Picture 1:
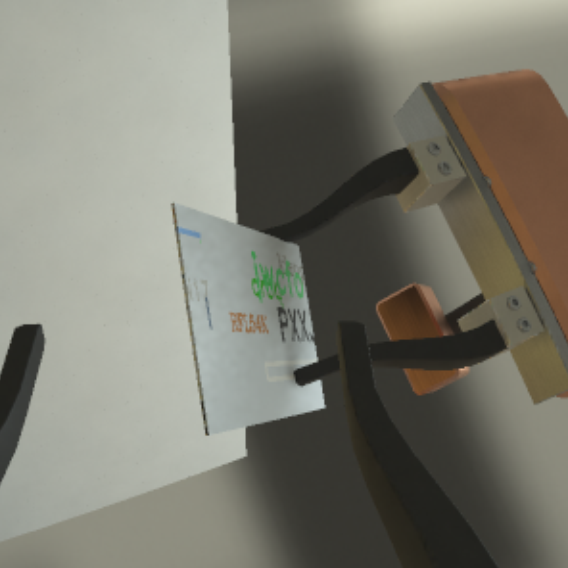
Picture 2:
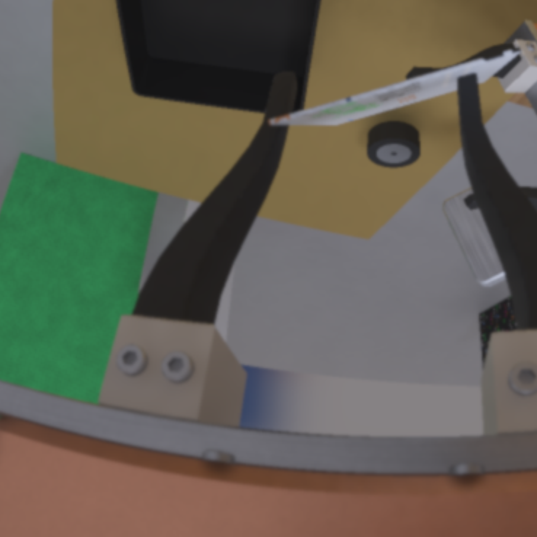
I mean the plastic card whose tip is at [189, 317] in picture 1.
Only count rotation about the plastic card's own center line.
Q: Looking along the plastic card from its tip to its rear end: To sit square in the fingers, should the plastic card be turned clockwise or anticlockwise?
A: anticlockwise
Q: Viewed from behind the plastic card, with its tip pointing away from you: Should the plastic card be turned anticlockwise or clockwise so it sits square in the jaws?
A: clockwise
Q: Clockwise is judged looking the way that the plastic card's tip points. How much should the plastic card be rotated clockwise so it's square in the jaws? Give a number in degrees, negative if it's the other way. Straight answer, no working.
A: 16
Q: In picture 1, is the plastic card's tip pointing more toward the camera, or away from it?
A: toward
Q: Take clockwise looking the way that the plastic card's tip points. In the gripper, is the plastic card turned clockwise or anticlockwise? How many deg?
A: 16 degrees anticlockwise
